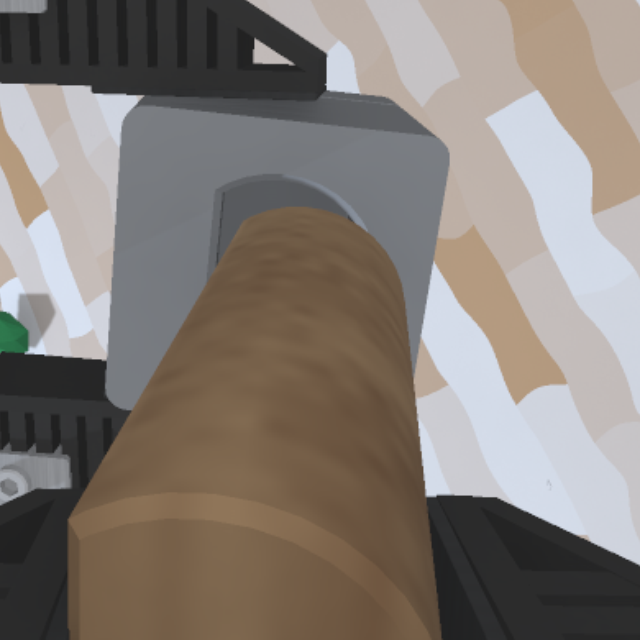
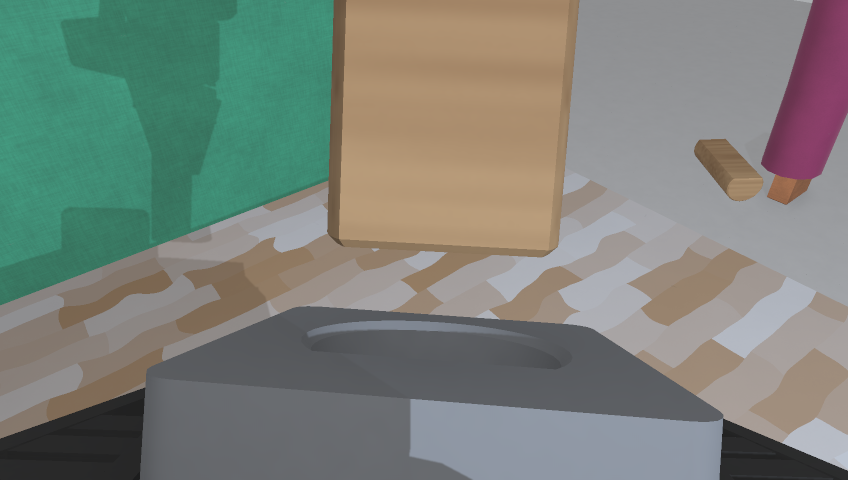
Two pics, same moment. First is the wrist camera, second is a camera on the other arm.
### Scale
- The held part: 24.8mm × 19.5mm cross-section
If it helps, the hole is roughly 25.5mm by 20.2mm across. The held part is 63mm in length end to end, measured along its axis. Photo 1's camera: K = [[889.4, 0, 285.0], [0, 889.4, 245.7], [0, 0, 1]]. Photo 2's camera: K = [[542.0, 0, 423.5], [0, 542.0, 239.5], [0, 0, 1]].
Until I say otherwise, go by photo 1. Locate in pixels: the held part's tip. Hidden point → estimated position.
(299, 307)
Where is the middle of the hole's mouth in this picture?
(272, 278)
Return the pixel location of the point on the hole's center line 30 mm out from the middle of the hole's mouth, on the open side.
(279, 376)
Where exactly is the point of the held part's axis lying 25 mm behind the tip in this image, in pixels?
(277, 397)
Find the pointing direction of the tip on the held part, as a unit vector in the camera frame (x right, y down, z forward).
[0.09, -0.26, 0.96]
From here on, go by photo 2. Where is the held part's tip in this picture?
(441, 243)
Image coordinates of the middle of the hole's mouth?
(436, 342)
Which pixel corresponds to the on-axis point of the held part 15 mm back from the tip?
(449, 103)
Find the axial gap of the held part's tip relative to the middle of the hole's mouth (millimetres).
10
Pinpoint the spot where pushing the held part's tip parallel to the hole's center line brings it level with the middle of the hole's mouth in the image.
(435, 337)
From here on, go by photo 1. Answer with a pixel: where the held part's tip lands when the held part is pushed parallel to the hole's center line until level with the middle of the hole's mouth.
(295, 279)
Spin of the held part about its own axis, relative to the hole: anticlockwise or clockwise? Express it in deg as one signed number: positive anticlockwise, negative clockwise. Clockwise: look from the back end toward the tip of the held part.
3
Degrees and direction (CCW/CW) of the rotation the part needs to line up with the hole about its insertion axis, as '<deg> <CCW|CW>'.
3 CW
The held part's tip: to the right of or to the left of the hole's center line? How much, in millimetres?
3 mm right
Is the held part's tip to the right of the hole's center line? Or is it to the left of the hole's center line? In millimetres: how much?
3 mm right
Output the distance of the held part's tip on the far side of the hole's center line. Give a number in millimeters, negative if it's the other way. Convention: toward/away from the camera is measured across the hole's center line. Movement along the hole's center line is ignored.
1
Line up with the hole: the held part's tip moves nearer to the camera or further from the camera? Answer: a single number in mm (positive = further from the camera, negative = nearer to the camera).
-1
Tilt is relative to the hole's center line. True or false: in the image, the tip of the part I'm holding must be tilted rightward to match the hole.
False
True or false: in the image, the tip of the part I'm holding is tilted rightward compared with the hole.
True
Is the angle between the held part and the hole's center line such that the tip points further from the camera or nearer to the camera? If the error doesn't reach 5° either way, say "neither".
neither
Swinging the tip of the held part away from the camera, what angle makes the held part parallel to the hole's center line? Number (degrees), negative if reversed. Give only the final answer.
-2
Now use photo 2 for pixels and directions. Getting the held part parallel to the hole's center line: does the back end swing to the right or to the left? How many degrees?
0°
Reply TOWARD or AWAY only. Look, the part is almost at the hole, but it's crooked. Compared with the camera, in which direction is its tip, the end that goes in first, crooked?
AWAY
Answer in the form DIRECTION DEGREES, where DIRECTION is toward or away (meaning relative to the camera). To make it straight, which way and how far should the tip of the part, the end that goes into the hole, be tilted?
toward 7
